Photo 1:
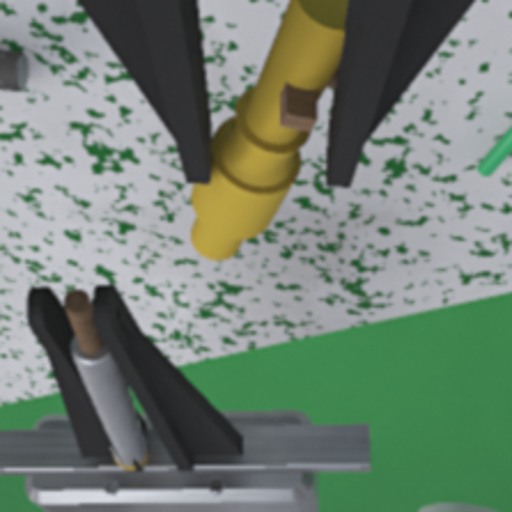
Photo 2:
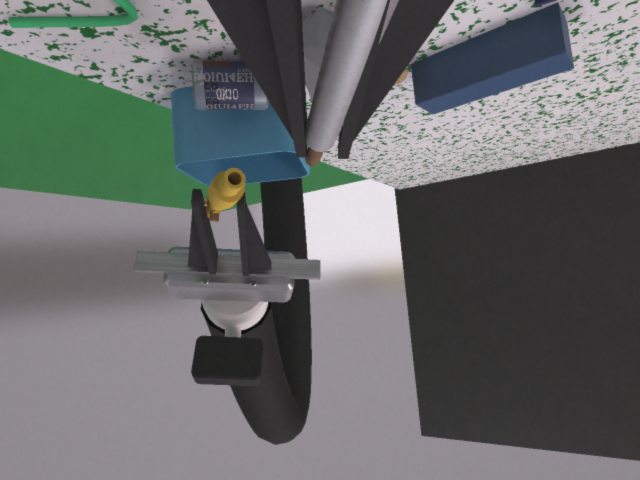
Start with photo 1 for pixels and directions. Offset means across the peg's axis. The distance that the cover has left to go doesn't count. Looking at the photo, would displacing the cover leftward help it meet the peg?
Yes
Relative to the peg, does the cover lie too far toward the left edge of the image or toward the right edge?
It lies too far toward the right edge.
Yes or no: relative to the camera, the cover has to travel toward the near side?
No
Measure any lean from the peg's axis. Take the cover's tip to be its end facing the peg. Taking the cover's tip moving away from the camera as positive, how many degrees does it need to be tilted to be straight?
-5.1°
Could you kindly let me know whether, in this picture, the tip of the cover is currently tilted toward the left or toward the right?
The tip is tilted toward the left.
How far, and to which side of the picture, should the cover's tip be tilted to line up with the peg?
14.5° to the right
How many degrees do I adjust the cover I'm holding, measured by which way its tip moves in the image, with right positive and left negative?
14.5°
